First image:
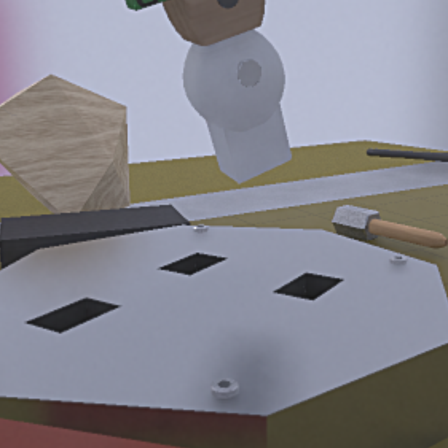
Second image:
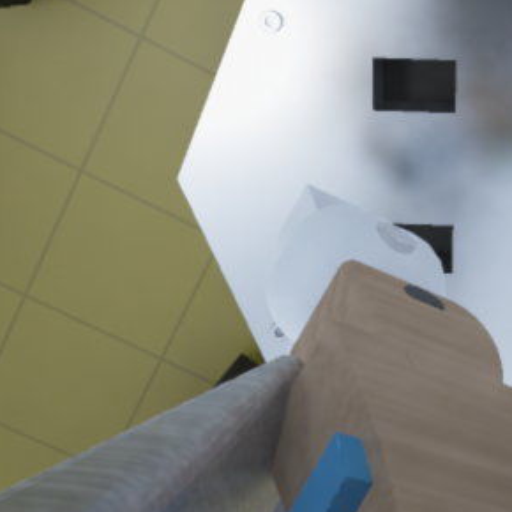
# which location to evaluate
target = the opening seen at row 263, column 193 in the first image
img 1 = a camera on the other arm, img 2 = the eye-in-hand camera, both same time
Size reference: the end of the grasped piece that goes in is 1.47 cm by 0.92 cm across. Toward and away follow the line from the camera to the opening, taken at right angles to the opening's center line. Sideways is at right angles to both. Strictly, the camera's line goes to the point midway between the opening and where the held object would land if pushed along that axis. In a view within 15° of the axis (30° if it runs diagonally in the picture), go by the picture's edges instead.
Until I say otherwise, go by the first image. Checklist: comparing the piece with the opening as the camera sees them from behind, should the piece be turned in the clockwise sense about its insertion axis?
No
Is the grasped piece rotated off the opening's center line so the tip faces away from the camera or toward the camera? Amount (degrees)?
away, 17°
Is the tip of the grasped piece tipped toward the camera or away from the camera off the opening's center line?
away
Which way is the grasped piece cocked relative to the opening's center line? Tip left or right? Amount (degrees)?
right, 13°
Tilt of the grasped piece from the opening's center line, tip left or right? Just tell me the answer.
right
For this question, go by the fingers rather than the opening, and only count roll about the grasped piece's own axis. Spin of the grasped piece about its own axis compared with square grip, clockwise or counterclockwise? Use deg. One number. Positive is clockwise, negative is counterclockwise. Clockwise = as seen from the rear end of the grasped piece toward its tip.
31
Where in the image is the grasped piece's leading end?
[256, 166]
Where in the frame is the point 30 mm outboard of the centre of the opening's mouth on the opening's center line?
[189, 139]
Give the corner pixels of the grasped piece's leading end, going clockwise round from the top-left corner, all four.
[222, 172], [272, 149], [290, 159], [239, 183]
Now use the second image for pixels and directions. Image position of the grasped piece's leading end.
[334, 227]
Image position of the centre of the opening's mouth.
[413, 248]
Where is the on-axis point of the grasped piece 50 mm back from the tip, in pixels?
[409, 410]
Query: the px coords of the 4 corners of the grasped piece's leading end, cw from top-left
[308, 184], [386, 220], [359, 267], [279, 234]
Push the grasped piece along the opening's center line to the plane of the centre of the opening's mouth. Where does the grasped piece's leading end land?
[364, 185]
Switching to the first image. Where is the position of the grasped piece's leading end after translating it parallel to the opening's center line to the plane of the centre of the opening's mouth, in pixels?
[257, 261]
